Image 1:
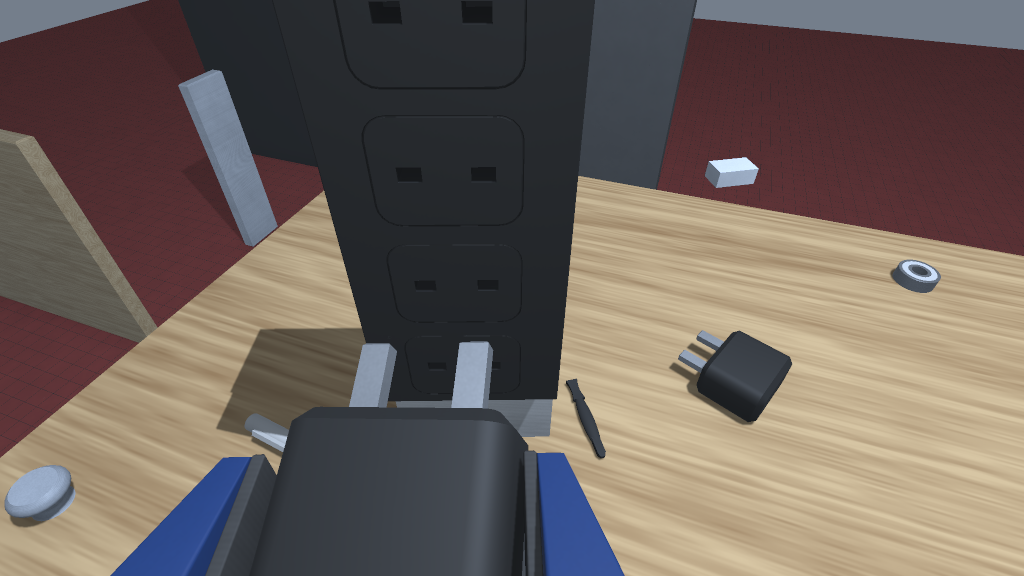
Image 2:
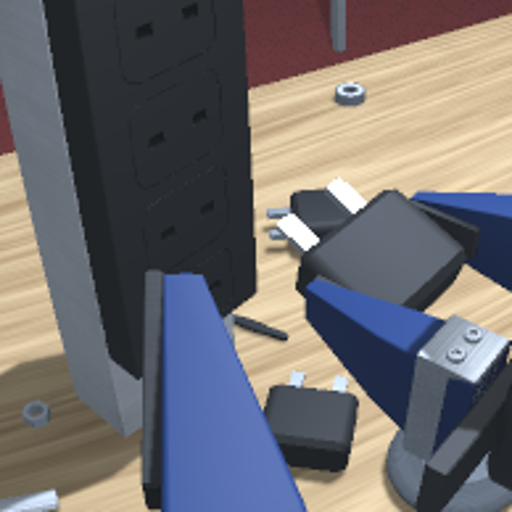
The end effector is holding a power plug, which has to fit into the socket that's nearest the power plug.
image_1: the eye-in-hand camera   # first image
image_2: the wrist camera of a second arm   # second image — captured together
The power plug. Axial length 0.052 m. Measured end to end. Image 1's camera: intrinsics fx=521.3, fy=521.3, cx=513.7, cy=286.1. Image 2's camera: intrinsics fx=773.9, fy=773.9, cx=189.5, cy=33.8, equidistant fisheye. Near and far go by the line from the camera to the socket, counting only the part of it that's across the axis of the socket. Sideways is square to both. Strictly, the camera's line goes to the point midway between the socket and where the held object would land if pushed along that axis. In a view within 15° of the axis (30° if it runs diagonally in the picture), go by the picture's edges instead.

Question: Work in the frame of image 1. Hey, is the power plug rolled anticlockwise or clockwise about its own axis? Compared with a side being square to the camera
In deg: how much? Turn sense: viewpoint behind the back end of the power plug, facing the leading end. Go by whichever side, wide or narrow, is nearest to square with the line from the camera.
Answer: Anticlockwise, 23 deg
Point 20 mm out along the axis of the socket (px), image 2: [216, 146]
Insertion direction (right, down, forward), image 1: [-0.02, -0.66, 0.75]
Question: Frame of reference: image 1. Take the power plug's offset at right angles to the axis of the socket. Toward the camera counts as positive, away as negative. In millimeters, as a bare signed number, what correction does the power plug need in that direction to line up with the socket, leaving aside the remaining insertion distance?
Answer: 6.1
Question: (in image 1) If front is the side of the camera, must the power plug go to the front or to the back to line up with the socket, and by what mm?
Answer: To the front, 6.1 mm.
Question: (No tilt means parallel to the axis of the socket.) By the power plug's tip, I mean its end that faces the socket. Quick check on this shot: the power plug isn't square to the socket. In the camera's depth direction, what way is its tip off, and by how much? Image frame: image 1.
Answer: Toward the camera, 20°
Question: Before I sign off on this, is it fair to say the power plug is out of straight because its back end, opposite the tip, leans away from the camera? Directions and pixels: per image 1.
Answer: Yes
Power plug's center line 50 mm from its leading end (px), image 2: [415, 303]
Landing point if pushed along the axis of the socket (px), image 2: [180, 142]
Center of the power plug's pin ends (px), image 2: [307, 202]
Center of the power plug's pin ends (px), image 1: [427, 345]
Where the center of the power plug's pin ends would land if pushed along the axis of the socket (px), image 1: [449, 193]
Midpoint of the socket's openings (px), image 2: [178, 128]
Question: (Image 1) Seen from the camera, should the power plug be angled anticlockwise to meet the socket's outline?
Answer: No
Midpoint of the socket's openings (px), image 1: [446, 175]
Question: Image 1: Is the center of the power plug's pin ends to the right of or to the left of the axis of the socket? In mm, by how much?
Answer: Right, 1.7 mm
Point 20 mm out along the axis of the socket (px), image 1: [440, 212]
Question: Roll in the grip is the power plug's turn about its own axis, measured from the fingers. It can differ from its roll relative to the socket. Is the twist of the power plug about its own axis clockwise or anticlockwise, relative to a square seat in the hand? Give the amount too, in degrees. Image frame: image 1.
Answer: Anticlockwise, 12 deg
